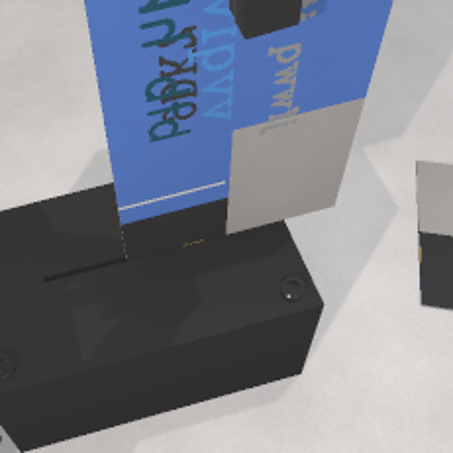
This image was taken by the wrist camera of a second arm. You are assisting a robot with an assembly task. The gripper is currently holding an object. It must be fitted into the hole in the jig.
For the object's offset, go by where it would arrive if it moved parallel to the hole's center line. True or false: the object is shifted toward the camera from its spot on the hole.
False

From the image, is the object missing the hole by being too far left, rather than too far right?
No

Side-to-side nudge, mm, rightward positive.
-19.6 mm

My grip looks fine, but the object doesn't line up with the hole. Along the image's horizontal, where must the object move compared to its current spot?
To the left of it.
